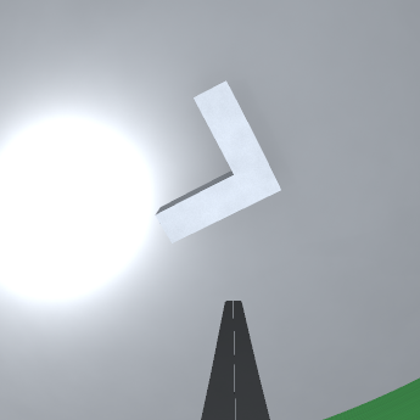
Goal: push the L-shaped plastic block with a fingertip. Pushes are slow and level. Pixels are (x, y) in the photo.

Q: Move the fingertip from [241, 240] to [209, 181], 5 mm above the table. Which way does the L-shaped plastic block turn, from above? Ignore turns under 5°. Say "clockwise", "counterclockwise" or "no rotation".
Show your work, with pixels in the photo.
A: In the photo, it goes mostly up.
The center of mass is at [222, 170].
The push's line passes left of the center of mass.
Pushing up, left of the center of mass, turns it clockwise.
Answer: clockwise
